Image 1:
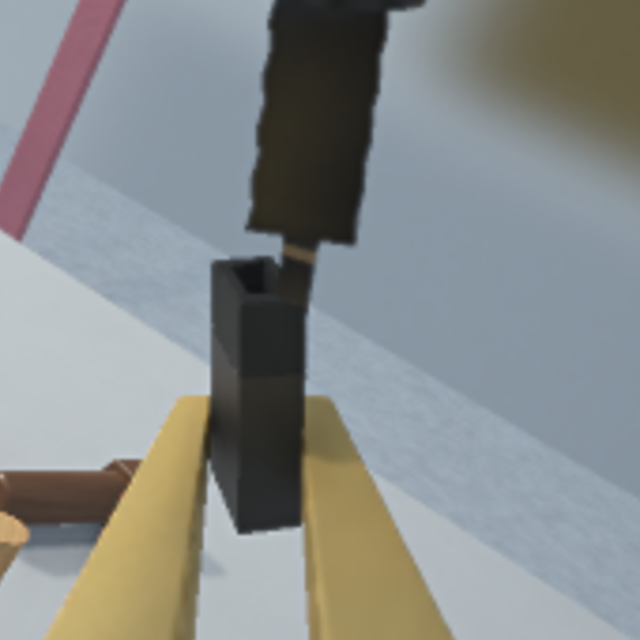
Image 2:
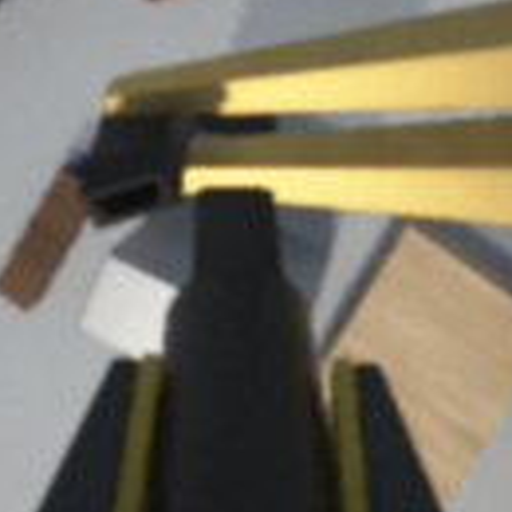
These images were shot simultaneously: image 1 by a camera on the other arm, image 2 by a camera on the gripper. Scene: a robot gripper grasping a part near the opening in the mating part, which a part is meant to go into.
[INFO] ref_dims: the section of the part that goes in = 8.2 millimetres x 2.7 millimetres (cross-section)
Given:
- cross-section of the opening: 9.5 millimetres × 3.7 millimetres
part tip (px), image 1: x=296, y=285
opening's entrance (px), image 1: x=257, y=278
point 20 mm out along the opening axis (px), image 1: x=260, y=68
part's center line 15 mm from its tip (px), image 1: x=319, y=109
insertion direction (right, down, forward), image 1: [-0.01, 0.95, 0.32]
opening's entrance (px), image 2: x=129, y=200
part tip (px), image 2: x=233, y=195
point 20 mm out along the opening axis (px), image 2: x=105, y=315
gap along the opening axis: 5.0 mm
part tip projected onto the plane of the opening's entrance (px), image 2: x=234, y=171
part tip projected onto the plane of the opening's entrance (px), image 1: x=294, y=340

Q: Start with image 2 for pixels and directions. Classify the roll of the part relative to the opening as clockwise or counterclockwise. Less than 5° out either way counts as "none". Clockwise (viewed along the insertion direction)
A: clockwise

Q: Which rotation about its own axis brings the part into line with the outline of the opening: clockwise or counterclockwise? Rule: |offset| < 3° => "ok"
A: counterclockwise

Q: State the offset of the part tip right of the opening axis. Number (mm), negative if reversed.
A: 13.1

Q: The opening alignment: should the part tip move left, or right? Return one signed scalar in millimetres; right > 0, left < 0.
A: -13.1

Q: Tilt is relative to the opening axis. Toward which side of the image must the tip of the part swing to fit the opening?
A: Right

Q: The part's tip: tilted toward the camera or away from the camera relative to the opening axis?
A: away

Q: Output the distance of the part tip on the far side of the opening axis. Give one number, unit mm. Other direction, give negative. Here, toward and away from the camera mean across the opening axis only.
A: -6.2

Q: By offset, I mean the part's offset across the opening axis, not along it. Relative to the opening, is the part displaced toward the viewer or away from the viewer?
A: Toward the viewer
